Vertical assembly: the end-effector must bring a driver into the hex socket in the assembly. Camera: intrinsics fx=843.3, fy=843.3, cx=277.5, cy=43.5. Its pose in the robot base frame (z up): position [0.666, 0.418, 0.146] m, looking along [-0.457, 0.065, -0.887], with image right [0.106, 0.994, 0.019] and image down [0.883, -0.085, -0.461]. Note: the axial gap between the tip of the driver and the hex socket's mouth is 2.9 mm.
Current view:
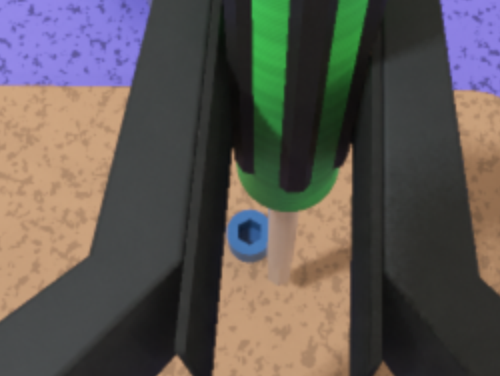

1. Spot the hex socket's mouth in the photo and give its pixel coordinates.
[249, 231]
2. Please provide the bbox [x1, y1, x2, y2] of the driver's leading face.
[267, 262, 289, 285]
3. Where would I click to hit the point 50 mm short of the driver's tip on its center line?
[289, 146]
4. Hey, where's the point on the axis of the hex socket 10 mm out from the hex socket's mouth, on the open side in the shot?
[249, 213]
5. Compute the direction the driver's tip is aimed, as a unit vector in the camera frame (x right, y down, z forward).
[-0.02, 0.49, 0.87]
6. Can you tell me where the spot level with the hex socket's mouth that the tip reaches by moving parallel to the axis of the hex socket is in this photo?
[278, 278]
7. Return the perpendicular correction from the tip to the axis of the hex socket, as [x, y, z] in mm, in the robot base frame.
[-7.6, -3.7, 0.0]
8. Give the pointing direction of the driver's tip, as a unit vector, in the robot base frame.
[0.03, 0.00, -1.00]
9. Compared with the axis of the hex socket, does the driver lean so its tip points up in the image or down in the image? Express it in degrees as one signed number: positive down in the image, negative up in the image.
2
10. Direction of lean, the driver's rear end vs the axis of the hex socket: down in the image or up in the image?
up
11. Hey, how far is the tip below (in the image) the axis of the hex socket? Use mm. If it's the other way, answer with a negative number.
7.2
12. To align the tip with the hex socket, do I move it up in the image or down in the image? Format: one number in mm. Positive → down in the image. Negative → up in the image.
-7.2
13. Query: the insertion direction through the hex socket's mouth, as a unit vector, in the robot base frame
[0.00, 0.00, -1.00]
